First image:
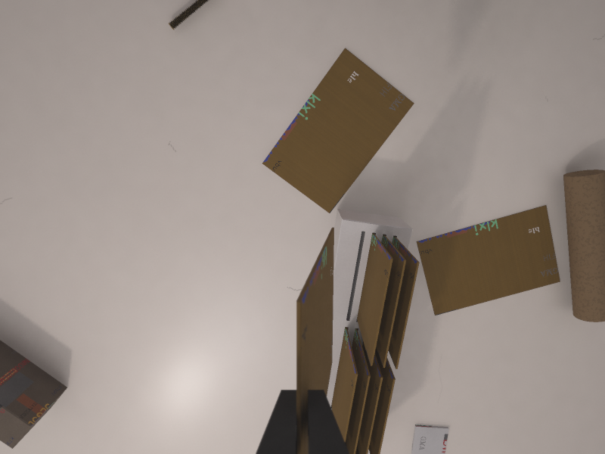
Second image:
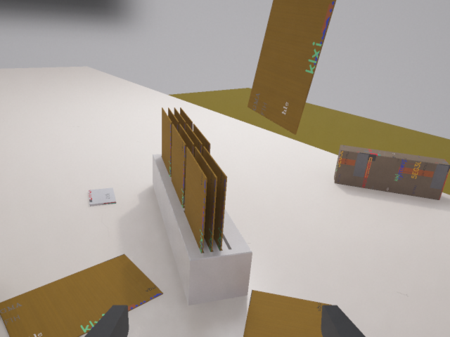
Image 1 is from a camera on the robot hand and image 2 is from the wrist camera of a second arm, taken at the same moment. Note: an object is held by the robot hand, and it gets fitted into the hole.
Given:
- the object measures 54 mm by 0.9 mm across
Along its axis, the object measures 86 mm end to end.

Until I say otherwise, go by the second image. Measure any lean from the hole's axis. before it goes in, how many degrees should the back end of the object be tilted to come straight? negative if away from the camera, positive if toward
+2°
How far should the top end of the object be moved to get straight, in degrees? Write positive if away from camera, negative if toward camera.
-2°
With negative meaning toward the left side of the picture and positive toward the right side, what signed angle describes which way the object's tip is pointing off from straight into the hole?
-8°
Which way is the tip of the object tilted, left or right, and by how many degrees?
Left, 8 degrees
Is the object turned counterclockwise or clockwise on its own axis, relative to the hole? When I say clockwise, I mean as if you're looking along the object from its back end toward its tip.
Counterclockwise
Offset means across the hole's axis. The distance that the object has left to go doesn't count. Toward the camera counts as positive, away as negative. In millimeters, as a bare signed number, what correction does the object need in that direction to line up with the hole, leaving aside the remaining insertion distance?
-7.2
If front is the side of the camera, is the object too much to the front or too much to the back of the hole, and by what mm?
Too much to the front, 7.2 mm.
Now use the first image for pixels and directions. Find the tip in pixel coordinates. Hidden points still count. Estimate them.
[332, 296]
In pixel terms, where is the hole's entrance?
[355, 277]
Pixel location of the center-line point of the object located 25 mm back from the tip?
[326, 320]
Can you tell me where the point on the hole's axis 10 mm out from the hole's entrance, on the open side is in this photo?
[357, 282]
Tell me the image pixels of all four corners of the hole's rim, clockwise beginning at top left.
[361, 231], [365, 232], [349, 320], [346, 320]
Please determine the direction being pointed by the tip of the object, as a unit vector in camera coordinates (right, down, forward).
[0.14, -0.15, 0.98]
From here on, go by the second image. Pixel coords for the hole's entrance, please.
[218, 227]
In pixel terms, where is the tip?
[269, 119]
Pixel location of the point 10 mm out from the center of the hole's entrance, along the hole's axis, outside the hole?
[219, 214]
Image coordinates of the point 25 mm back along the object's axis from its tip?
[280, 78]
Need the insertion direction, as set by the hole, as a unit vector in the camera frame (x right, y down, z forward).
[-0.07, 0.92, 0.38]
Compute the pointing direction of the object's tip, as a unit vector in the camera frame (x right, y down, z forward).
[-0.21, 0.91, 0.36]
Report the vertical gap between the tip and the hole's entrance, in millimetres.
82.8
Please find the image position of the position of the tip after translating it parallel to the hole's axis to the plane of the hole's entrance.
[255, 236]
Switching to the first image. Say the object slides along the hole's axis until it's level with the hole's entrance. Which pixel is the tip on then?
[322, 244]
